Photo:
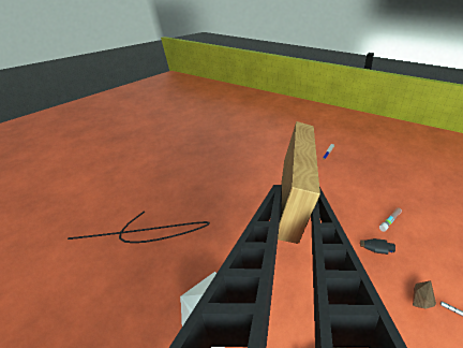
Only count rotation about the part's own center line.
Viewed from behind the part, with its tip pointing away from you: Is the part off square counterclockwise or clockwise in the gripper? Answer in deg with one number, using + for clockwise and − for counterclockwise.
15
